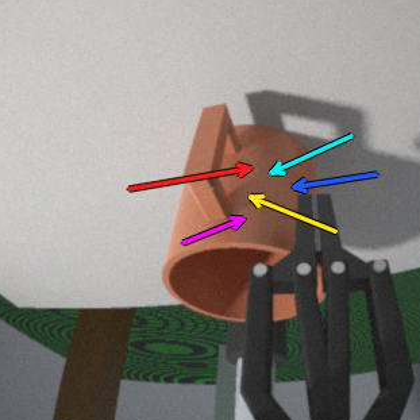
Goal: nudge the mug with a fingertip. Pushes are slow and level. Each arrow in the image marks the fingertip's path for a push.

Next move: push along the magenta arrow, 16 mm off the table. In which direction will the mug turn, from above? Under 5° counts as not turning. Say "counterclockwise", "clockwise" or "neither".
counterclockwise

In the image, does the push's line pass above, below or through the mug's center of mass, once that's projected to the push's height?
Below it

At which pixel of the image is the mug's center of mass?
[246, 211]

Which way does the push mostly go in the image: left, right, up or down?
right

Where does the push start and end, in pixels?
From [183, 242] to [243, 219]
